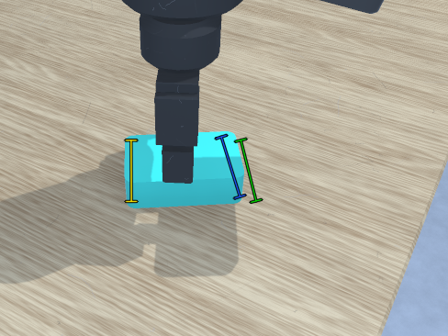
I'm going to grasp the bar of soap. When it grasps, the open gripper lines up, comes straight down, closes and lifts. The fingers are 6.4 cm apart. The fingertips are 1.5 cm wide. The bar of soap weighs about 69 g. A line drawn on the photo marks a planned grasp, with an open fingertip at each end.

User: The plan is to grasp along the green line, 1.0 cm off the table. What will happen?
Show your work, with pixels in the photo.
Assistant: Open fingertips: (240, 140) and (256, 200)
Way in: clear.
The fingers overlap it by 1.3 cm from their tips.
They only catch its edge, so the first finger pushes it aside.
Answer: A finger catches its edge, and pushes it aside.
